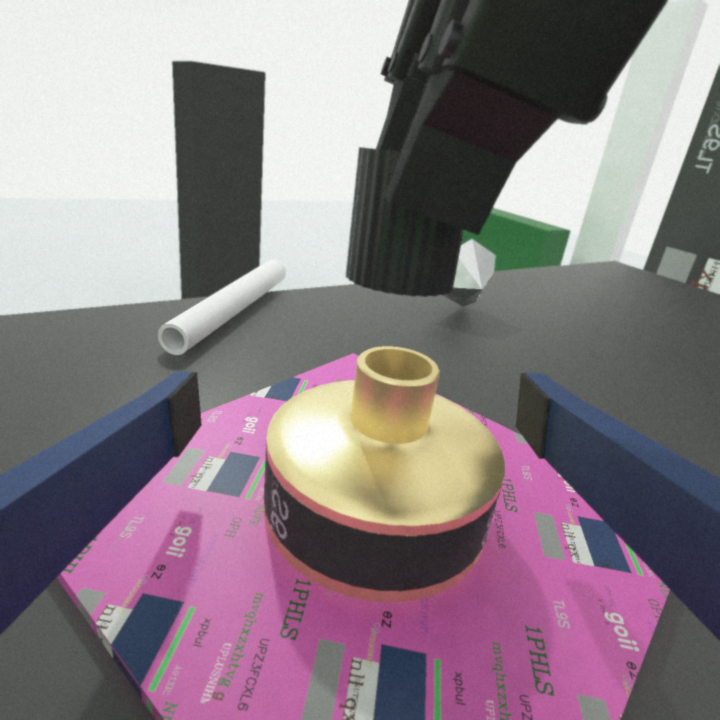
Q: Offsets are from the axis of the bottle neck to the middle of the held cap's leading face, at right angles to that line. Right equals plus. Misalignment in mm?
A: -3.2 mm

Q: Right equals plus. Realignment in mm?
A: 3.2 mm

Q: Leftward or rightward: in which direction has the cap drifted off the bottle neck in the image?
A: Leftward

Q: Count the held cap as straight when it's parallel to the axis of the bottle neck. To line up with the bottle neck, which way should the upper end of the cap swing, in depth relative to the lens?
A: Toward the lens

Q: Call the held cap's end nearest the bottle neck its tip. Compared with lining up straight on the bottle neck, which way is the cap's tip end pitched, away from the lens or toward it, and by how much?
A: Toward the lens, 4°
